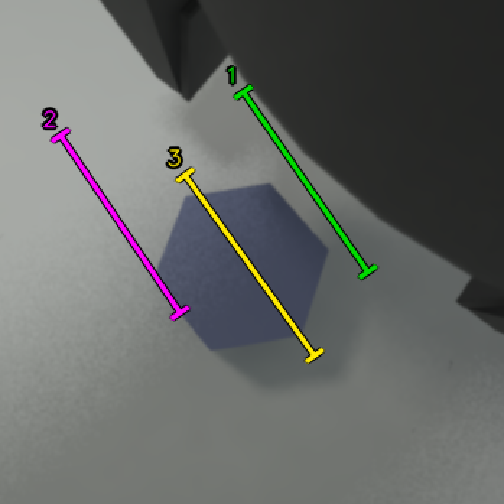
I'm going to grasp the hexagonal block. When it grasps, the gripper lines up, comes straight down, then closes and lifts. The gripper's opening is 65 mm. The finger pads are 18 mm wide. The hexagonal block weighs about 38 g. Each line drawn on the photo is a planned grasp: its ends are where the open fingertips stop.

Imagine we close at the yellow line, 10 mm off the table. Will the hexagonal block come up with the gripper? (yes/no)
yes
